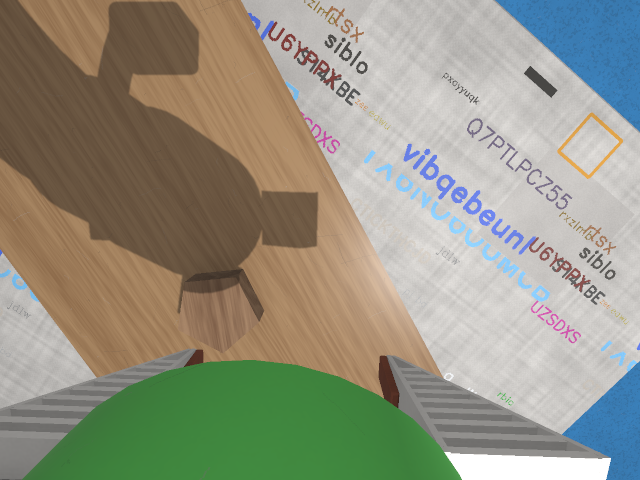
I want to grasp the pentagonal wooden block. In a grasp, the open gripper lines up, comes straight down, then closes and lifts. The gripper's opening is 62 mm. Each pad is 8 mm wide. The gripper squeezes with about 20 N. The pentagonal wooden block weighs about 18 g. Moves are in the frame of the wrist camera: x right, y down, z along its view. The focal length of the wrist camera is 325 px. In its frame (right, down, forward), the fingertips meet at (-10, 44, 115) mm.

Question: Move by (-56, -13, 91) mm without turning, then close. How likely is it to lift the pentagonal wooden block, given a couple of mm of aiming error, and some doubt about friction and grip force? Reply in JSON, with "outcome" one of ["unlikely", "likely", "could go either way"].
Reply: {"outcome": "likely"}

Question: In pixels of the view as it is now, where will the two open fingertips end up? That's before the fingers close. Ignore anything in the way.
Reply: (166, 287) and (264, 290)
